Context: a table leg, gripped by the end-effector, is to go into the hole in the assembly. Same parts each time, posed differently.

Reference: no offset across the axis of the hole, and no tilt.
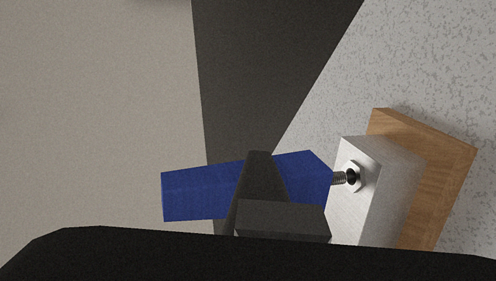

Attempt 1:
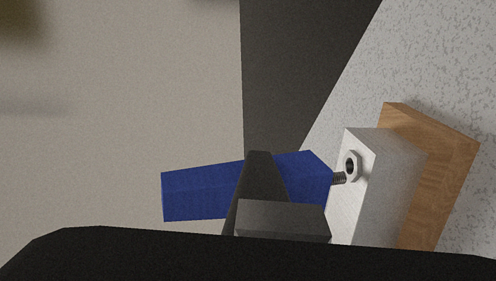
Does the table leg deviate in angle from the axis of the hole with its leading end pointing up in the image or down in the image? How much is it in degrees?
up, 4.4 degrees

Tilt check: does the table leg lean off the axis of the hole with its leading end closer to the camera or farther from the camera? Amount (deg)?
farther, 8.5 degrees

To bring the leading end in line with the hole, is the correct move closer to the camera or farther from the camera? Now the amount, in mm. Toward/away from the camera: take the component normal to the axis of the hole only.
farther, 2.9 mm
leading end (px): [343, 177]
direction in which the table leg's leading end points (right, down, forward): [0.95, -0.05, 0.32]

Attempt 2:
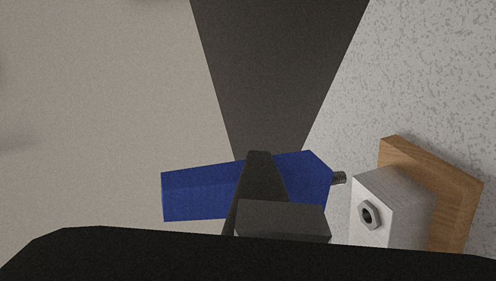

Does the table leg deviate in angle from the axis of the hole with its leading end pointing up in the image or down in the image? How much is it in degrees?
down, 8.3 degrees

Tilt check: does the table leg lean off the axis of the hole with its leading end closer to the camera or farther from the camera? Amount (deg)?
farther, 8.6 degrees

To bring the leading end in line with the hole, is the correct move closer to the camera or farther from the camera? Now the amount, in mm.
farther, 19.3 mm
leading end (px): [343, 177]
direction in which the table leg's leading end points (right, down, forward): [0.95, -0.05, 0.32]

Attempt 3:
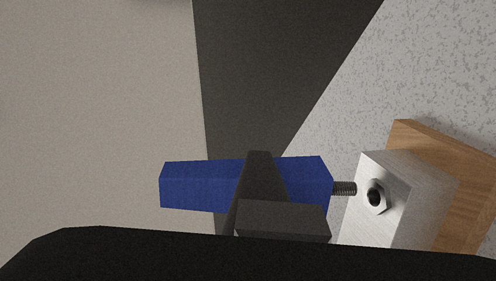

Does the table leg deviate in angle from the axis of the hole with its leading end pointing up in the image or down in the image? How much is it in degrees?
down, 8.3 degrees

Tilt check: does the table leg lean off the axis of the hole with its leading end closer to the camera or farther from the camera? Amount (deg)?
closer, 12.3 degrees

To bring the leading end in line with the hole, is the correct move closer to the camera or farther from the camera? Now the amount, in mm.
closer, 3.7 mm
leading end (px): [354, 188]
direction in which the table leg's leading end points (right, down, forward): [1.00, 0.04, 0.08]

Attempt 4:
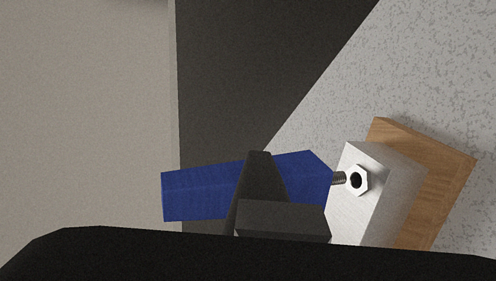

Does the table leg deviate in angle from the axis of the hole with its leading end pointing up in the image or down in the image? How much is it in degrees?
up, 3.5 degrees

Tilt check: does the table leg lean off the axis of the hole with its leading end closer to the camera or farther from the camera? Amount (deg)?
closer, 6.8 degrees

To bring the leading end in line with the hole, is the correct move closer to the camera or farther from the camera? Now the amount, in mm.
farther, 0.9 mm
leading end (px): [343, 177]
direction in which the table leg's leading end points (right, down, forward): [0.95, -0.05, 0.32]

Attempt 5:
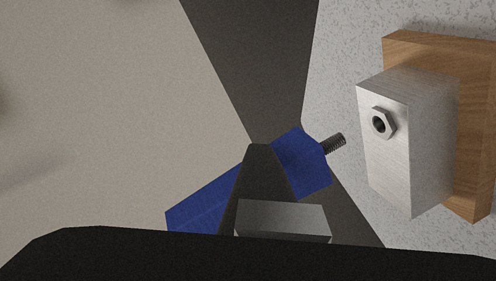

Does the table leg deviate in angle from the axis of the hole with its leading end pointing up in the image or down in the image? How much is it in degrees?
up, 2.3 degrees

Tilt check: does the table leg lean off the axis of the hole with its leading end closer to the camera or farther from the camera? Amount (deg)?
closer, 2.3 degrees

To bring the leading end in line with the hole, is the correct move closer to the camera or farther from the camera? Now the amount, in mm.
closer, 5.3 mm
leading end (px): [342, 138]
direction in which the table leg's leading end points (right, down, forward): [0.87, -0.47, 0.12]

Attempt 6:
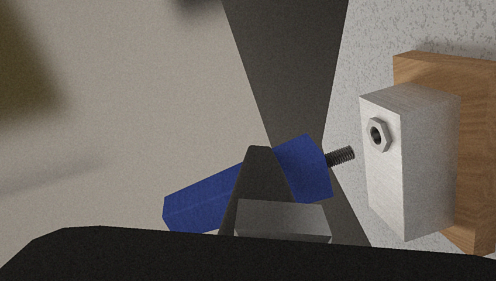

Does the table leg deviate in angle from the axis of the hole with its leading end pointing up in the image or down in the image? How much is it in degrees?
up, 2.8 degrees

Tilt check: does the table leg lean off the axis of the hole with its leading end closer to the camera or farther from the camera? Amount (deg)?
closer, 4.6 degrees

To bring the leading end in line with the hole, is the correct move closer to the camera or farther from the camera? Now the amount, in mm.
farther, 1.6 mm
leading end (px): [351, 151]
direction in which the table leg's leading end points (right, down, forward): [0.94, -0.34, 0.00]

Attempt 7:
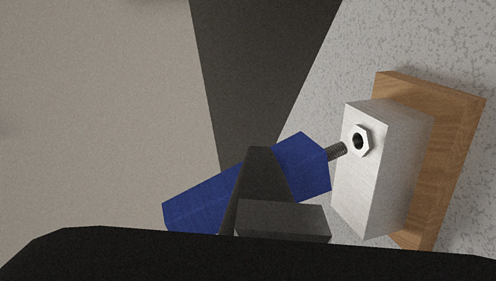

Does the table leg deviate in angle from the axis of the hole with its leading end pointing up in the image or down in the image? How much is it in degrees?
up, 13.4 degrees

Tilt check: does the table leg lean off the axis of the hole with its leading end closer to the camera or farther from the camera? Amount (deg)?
closer, 6.8 degrees

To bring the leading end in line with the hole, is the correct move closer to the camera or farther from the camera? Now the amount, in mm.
farther, 3.9 mm
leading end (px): [343, 147]
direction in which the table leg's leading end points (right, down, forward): [0.91, -0.38, 0.18]
